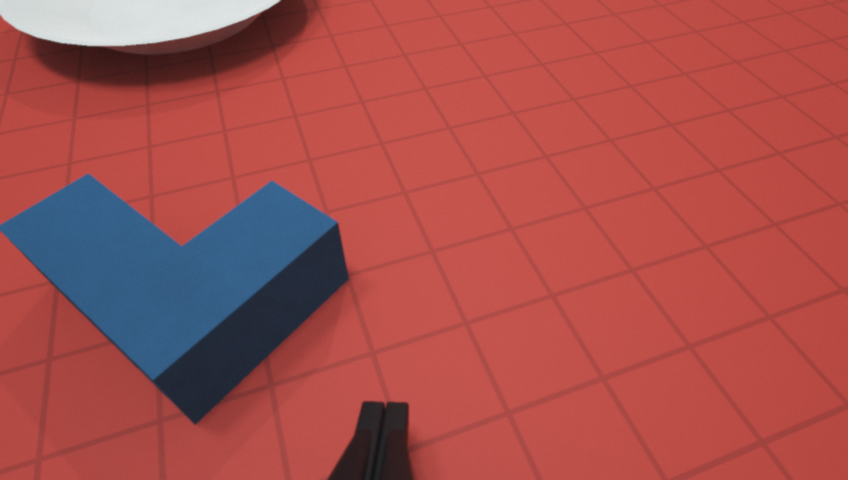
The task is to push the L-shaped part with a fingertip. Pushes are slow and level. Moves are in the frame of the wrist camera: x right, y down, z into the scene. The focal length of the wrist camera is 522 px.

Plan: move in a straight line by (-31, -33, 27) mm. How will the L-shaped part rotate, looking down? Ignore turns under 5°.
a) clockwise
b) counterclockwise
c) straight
b
